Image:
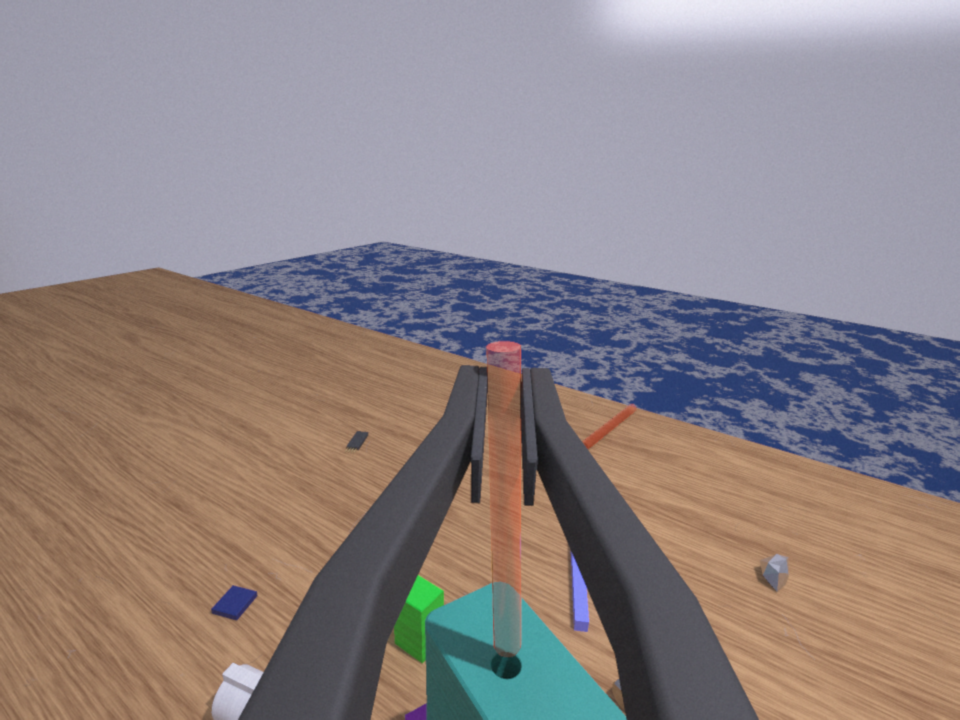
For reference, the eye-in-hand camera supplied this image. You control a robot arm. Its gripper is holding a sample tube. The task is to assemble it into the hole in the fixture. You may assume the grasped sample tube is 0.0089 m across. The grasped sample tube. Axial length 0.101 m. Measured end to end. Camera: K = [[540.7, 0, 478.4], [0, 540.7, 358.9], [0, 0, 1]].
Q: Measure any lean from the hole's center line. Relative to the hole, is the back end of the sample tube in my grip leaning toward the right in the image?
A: No
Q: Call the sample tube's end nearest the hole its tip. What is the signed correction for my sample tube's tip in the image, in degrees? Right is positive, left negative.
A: -3°
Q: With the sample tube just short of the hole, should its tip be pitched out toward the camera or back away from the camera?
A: Back away from the camera
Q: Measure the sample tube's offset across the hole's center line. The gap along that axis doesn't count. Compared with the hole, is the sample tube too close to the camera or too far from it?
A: Too far
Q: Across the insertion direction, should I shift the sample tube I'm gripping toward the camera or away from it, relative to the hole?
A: I should shift it toward the camera.
